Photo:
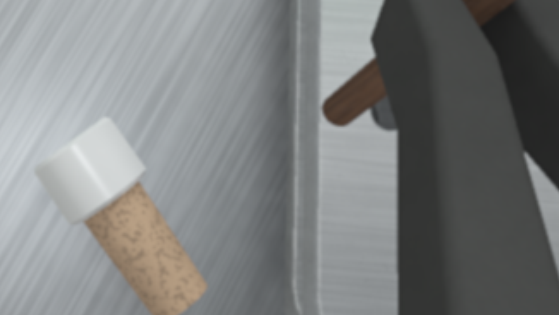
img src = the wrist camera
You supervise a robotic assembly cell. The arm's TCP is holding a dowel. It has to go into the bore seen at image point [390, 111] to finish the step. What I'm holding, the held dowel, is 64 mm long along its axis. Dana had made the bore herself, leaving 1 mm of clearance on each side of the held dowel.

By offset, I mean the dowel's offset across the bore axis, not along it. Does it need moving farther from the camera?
Yes.
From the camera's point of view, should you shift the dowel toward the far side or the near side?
The far side
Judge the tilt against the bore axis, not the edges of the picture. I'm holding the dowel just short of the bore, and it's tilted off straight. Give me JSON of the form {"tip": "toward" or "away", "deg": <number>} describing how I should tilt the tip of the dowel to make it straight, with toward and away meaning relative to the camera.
{"tip": "away", "deg": 6}
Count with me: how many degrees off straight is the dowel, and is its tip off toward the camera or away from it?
6 degrees, toward the camera.
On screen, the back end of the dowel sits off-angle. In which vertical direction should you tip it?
Down
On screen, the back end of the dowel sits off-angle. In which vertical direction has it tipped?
Up
